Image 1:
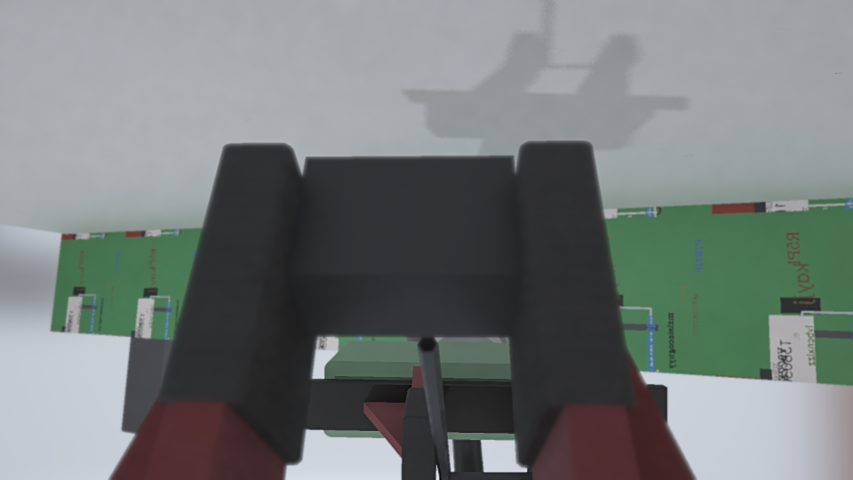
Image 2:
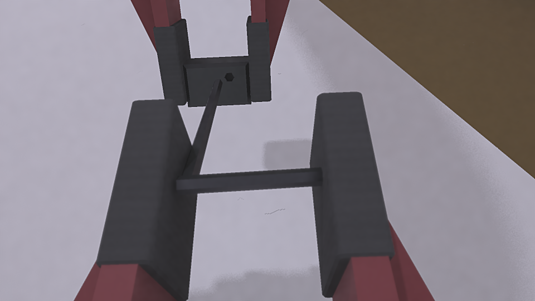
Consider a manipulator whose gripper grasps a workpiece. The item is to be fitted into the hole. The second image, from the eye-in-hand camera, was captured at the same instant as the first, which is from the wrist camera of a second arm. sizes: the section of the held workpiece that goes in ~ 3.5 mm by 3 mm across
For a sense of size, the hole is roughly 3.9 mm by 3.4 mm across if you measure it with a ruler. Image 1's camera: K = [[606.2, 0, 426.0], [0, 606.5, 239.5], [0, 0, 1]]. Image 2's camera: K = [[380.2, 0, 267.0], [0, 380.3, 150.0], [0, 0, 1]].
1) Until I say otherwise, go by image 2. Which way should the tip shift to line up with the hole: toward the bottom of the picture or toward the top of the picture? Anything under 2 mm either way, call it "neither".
neither
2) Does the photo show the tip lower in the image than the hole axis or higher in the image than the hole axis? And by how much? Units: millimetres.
0.4 mm higher
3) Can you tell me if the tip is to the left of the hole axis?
Yes
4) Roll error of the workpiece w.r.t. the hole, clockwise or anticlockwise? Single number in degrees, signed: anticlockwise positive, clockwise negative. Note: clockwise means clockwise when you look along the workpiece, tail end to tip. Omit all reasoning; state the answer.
0
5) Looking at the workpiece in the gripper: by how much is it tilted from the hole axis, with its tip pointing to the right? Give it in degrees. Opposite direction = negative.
-2
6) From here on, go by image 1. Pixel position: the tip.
[427, 343]
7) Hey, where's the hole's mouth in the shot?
[449, 304]
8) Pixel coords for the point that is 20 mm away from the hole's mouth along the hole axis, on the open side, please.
[448, 361]
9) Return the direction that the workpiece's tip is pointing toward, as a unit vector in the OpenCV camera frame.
[-0.06, -0.57, -0.82]
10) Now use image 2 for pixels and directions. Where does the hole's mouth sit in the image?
[229, 77]
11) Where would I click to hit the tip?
[218, 82]
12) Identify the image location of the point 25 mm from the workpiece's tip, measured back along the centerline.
[213, 99]
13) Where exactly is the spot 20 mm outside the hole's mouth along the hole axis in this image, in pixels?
[225, 88]
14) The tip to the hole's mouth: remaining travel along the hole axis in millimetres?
12.0 mm
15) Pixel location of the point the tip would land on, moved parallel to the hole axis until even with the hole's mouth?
[221, 76]
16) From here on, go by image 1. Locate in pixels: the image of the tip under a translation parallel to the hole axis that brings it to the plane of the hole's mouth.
[425, 307]
